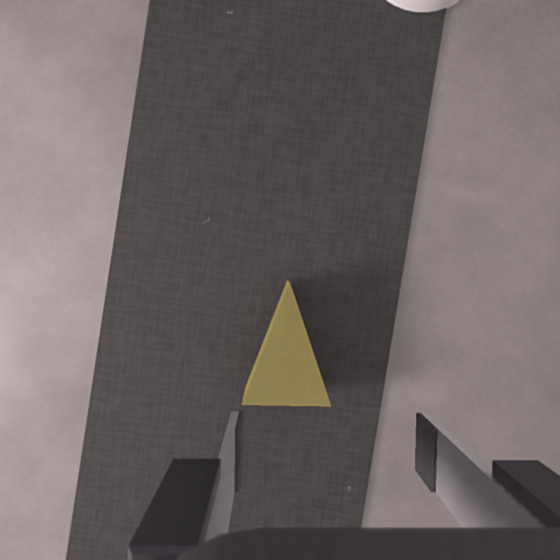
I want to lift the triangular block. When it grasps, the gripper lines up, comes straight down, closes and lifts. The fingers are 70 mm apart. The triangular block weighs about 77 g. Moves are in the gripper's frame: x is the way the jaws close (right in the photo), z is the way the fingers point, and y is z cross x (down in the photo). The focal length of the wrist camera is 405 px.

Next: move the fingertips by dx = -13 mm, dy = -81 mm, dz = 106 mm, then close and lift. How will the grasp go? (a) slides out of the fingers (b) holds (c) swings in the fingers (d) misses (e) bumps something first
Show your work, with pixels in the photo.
Open fingertips: (236, 251) and (341, 253)
Their height above the table: 23 mm
Way in: clear.
Between the pads: nothing. They close 7 mm to the side of it.
Answer: d

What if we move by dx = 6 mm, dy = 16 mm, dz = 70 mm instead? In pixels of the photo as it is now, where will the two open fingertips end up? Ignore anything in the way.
(261, 416) and (382, 417)

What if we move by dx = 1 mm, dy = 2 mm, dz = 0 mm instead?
(246, 444) and (418, 445)

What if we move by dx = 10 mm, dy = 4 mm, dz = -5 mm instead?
(267, 456) and (444, 457)

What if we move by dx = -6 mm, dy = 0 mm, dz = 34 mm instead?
(236, 410) and (379, 412)

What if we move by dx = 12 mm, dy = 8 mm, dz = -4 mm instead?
(273, 463) and (448, 463)

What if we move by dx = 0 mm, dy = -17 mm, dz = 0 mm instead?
(243, 398) and (416, 400)

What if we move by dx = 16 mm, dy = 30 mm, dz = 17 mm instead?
(279, 489) and (433, 489)

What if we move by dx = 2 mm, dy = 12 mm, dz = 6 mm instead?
(249, 462) and (415, 463)
